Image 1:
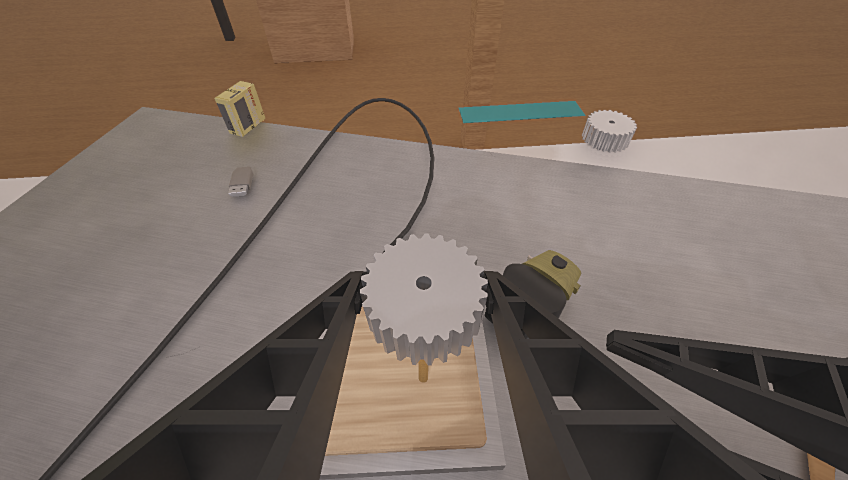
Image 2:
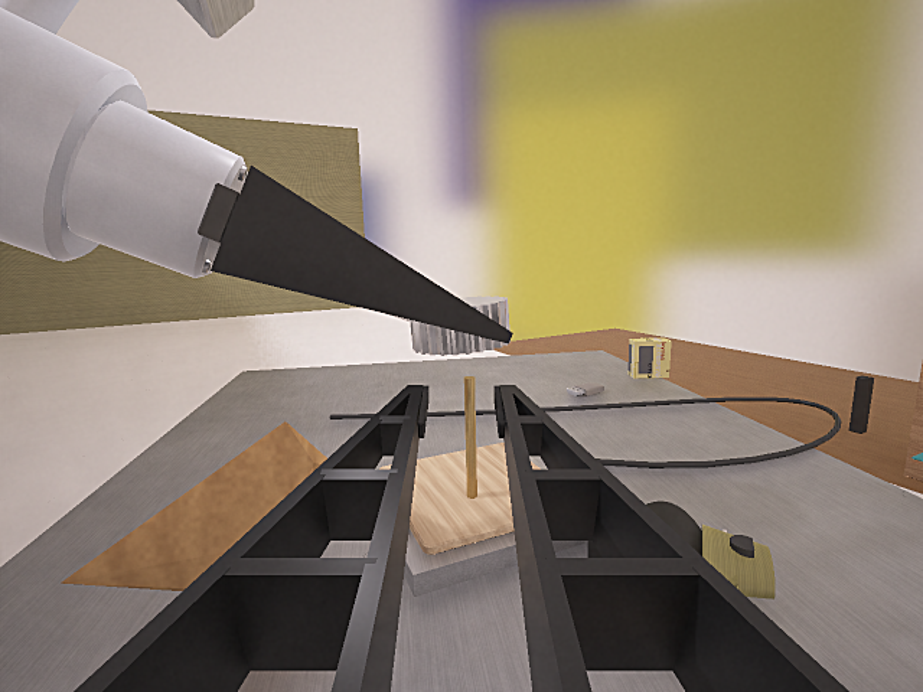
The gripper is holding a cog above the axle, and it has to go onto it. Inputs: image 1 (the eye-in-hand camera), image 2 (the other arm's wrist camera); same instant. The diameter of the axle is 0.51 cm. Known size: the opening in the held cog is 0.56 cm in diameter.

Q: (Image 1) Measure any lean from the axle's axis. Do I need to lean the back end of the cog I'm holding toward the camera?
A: No.
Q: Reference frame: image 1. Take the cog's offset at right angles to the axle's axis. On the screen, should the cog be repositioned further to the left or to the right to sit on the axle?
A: It should be repositioned further to the left.
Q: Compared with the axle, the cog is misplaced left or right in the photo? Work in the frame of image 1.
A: Right
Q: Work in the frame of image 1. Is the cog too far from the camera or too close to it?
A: Too close to the camera, by 4 mm.
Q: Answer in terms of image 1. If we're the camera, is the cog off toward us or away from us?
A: toward us
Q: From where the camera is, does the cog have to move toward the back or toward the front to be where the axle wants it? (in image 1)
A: back
